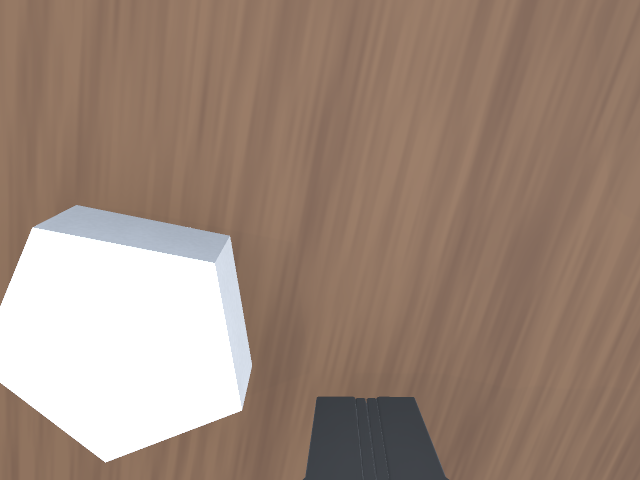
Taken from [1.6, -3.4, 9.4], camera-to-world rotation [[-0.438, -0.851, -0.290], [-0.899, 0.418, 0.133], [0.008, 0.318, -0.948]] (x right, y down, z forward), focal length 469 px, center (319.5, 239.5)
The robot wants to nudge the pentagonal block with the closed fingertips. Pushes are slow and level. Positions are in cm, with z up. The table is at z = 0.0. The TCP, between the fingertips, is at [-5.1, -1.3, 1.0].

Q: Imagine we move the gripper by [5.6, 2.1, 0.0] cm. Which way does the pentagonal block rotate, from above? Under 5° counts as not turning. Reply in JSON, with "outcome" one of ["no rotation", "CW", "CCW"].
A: {"outcome": "CCW"}
